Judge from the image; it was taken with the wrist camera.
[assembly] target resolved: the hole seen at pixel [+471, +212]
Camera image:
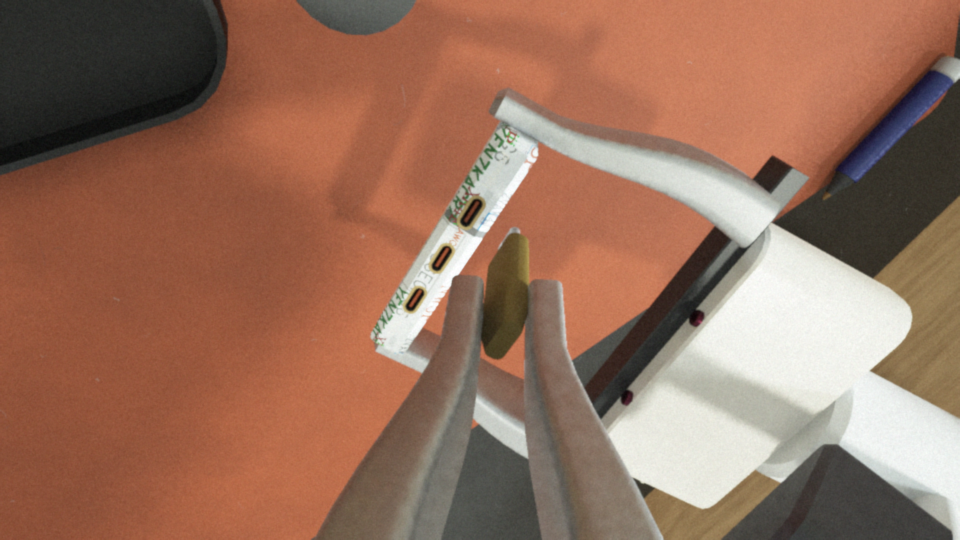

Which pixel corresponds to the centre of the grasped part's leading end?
(508,240)
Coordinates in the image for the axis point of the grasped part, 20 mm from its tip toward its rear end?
(506,284)
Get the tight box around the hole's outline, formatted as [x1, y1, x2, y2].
[460, 198, 482, 226]
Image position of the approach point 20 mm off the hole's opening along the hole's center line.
(460,243)
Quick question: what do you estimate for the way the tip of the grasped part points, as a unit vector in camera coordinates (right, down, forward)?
[0.08, -0.52, 0.85]
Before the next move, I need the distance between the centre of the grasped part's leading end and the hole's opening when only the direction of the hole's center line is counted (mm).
10.6
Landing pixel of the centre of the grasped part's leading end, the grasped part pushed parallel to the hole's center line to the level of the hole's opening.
(511,224)
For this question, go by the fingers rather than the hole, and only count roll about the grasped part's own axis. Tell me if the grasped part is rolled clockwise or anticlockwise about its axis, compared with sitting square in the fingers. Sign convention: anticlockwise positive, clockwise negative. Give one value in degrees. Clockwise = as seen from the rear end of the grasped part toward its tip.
-27
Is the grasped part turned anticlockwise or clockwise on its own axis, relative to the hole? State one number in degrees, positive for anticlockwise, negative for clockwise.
3
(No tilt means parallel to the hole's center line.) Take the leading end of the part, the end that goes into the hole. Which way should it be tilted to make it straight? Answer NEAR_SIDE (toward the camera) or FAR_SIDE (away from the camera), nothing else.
FAR_SIDE
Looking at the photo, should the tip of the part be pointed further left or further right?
It should be pointed further right.
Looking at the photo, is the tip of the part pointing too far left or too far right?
It's pointing too far left.
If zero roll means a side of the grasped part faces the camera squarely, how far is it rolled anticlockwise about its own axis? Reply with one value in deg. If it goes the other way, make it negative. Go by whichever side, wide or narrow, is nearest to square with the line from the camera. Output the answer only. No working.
-27
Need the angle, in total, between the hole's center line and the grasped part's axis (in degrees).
5
